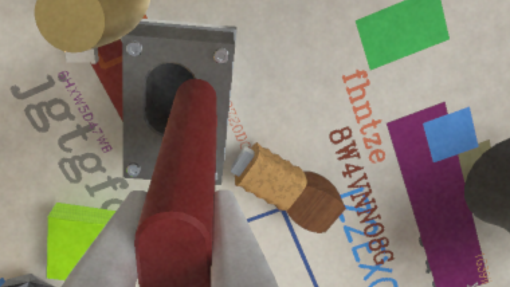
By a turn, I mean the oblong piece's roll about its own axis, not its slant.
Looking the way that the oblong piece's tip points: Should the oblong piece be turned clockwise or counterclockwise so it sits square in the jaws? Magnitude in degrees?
0 deg
